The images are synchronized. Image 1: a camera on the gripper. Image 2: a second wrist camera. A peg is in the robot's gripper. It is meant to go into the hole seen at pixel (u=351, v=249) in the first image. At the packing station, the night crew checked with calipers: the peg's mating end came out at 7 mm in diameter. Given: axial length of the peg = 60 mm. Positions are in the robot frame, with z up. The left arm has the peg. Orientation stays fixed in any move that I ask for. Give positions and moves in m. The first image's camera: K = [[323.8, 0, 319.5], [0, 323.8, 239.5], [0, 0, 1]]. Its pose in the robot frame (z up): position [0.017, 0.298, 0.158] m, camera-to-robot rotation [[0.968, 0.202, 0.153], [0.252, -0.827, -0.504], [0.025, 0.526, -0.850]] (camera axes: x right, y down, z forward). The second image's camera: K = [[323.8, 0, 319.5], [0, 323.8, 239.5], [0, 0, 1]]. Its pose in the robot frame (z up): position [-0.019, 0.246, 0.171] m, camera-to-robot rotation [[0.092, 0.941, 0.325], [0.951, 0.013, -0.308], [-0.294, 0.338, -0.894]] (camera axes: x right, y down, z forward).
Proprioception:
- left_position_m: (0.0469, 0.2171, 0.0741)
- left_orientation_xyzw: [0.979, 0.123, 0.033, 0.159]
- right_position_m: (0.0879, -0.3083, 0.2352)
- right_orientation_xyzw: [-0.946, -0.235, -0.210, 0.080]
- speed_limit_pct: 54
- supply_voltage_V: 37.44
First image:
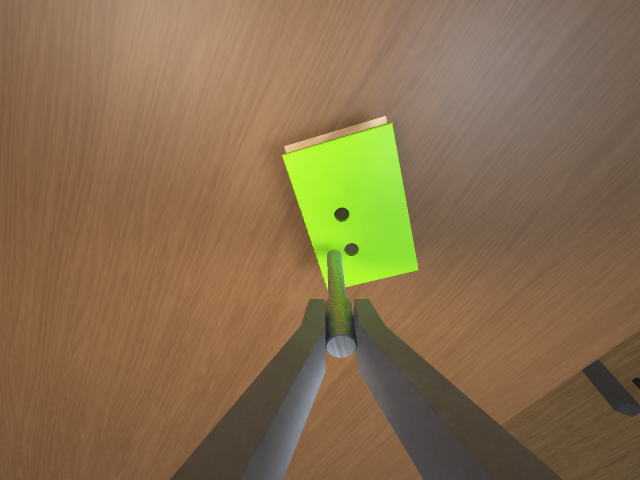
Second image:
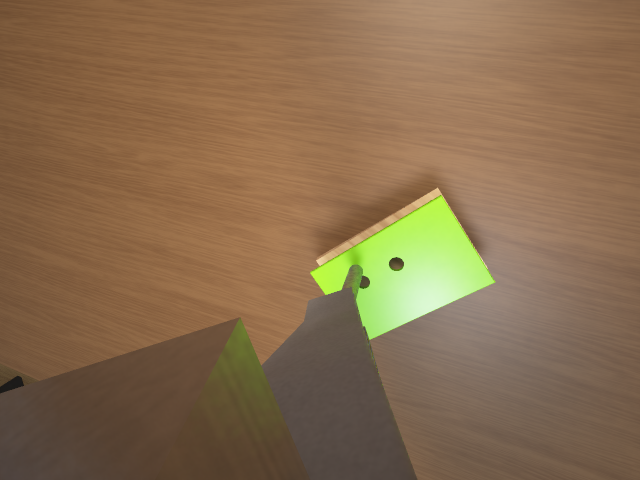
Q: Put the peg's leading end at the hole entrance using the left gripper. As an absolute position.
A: (0.0558, 0.2190, 0.0688)

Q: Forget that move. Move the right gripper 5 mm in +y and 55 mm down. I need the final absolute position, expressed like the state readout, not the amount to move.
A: (0.0879, -0.3033, 0.1802)
